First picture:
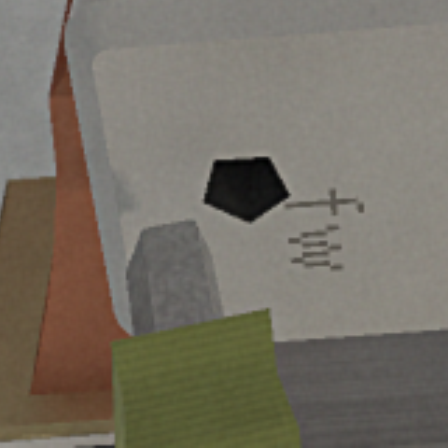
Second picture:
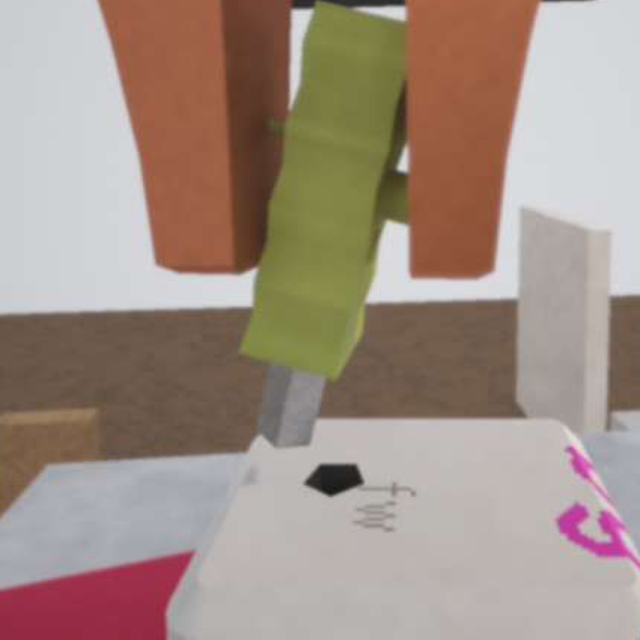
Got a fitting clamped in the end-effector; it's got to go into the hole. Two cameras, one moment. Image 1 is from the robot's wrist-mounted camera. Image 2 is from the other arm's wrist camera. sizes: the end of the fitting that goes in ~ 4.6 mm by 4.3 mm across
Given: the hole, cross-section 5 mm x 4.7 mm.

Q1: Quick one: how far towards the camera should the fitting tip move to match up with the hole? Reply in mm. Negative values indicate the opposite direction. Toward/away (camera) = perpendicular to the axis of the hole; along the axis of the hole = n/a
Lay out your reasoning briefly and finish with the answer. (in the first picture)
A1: The first picture: tip at (168, 249), hole at (245, 188)
The second picture: tip at (285, 433), hole at (335, 477)
Let g be the gap along the axis, d the offset away from the first picture's camera, and s the offset to the right in the first picture
s ≈ -3.9 mm
In the first picture it looks 3.0 mm out along the axis: 0.72 g + 0.69 d + 0.03 s = 3.0
In the second picture it looks 3.5 mm out along the axis: 0.86 g - 0.49 d - 0.16 s = 3.5
Solving: g = 3.7 mm, d = 0.6 mm
Answer: 0.6
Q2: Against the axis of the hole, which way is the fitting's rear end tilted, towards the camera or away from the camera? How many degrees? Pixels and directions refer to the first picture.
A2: away, 1 deg
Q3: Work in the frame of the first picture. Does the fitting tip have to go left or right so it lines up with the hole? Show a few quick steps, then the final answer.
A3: Tip at (168, 249), hole at (245, 188)
Gap along the axis ≈ 3.7 mm
Pushed straight in, it lands at (175, 192)
Its miss has a component of 69.4 px left
Scale that way ≈ 17.96 px/mm
Offset = 69.4 / 17.96 = 3.9 mm
Answer: right
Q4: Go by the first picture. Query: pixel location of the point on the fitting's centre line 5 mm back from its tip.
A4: (182, 337)
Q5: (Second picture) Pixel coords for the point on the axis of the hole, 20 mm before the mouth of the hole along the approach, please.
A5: (331, 233)
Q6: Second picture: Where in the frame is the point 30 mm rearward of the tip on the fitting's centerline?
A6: (367, 61)
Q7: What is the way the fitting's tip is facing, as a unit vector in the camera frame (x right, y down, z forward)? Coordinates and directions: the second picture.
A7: [-0.23, 0.96, 0.16]
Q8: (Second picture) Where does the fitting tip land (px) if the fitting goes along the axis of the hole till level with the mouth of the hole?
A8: (286, 477)
